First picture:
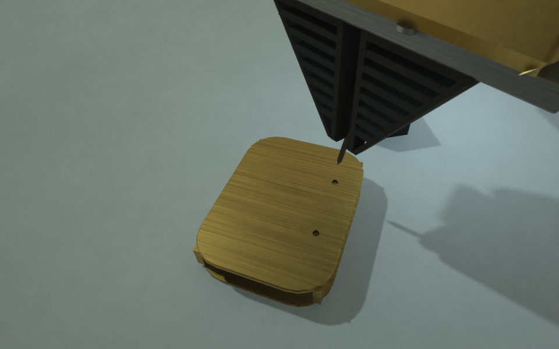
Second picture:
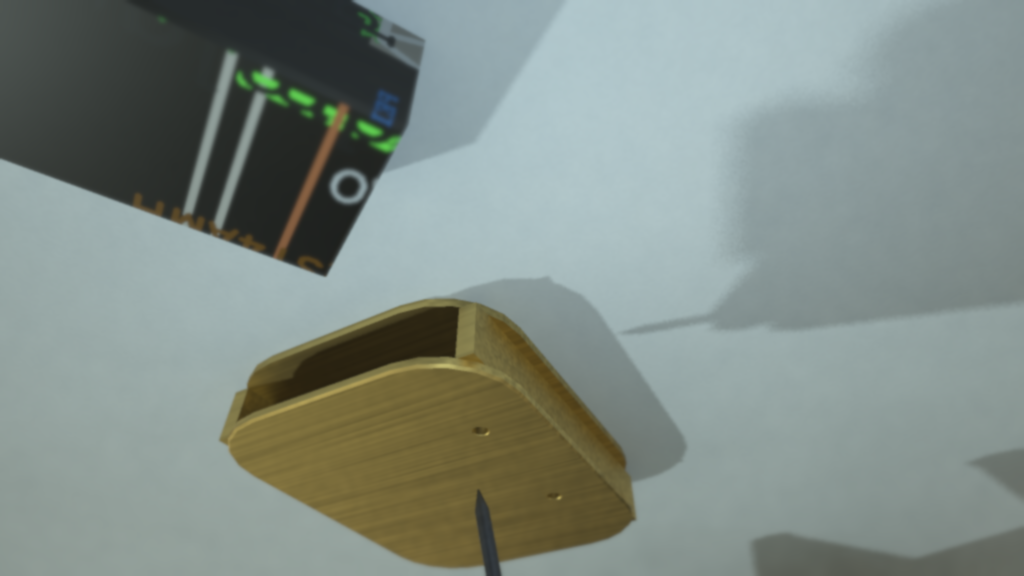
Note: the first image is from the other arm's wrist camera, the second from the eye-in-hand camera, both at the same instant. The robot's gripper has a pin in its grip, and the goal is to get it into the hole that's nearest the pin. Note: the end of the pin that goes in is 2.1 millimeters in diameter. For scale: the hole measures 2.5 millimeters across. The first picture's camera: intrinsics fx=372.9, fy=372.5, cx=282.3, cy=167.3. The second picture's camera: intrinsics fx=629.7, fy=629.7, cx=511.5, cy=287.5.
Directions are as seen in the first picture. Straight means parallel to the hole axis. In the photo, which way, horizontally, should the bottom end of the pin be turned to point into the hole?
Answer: Right
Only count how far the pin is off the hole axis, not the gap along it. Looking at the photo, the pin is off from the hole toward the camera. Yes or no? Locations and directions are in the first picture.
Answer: No
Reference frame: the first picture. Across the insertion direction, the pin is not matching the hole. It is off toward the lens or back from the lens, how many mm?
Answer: Back from the lens, 0.7 mm.
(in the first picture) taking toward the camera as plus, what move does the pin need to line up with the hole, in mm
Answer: +0.7 mm
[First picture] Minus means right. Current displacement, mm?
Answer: -0.6 mm
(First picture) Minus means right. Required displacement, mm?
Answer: 0.6 mm
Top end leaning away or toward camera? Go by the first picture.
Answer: toward
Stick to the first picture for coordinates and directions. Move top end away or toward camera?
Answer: away
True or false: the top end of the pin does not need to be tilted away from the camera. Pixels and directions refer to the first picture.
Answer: False
